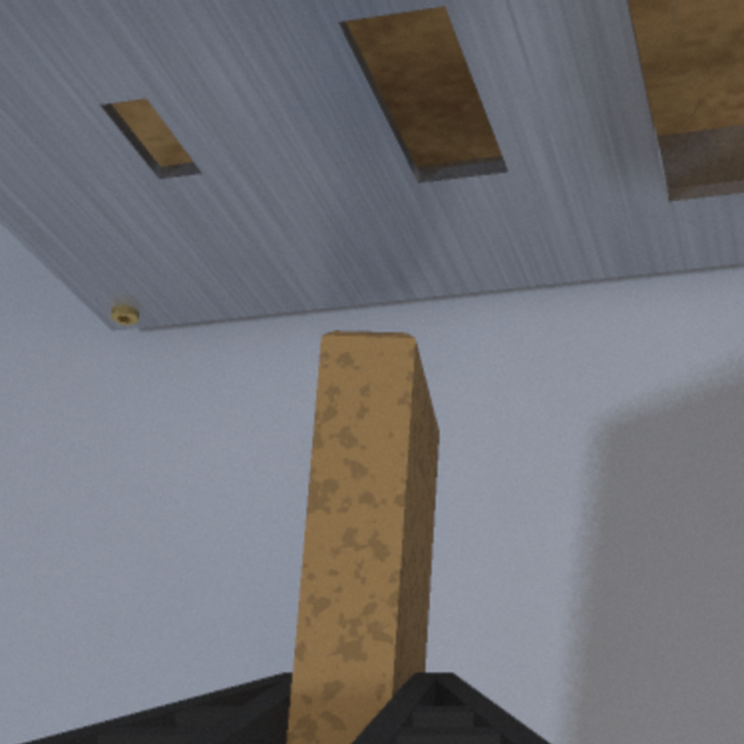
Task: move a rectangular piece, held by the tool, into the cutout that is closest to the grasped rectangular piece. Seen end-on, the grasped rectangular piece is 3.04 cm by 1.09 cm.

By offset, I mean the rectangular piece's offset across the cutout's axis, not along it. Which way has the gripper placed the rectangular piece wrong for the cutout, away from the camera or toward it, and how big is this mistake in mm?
Away from the camera, 4.3 mm.

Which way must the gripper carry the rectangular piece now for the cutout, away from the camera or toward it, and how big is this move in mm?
Toward the camera, 4.3 mm.

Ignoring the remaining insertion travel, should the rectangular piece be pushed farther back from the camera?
No.

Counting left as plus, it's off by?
4.1 mm

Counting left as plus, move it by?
-4.1 mm

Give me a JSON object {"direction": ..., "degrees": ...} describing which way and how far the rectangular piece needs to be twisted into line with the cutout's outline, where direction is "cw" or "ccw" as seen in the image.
{"direction": "ccw", "degrees": 11}

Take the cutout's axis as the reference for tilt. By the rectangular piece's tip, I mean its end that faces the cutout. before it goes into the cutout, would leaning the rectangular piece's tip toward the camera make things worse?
yes

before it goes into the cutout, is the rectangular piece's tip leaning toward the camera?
yes
